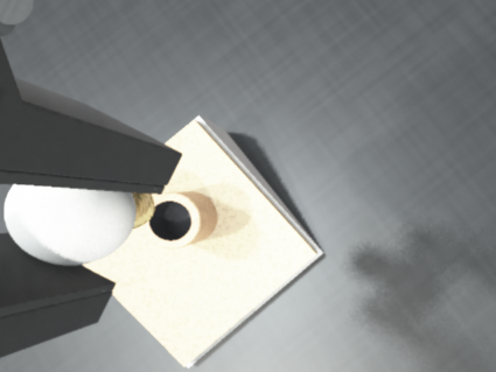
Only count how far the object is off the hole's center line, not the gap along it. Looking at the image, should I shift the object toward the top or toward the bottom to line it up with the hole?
Shift it toward the bottom of the image.
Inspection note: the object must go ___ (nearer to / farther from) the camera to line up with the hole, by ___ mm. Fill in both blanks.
Farther from, 8 mm
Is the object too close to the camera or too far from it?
Too close
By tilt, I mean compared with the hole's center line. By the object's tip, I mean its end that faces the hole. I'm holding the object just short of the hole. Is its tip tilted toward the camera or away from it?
Away from the camera.
